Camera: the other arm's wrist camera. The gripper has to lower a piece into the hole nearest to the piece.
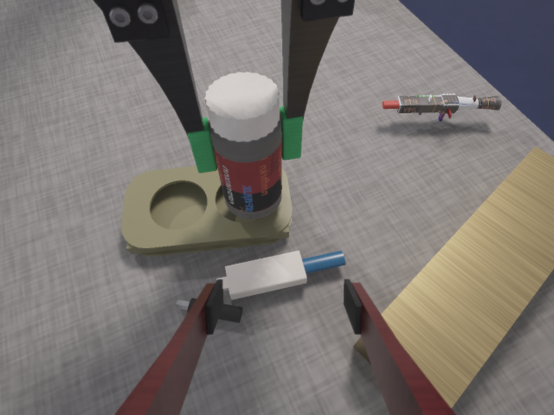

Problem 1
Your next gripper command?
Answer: Tilt the piece's tail end 4 degrees to the near side, pivoting on its leading end. Shift the piece 5 mm left and 4 mm to the far side. Then slide it straight in.
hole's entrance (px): (243, 197)
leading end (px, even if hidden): (253, 197)
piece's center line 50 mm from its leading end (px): (246, 132)
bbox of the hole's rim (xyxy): [215, 174, 272, 222]
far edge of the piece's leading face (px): (250, 178)
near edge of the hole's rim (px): (247, 222)
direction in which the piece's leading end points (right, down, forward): [0.01, 0.58, 0.82]
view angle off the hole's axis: 33 degrees
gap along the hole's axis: 4 mm
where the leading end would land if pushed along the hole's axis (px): (253, 201)
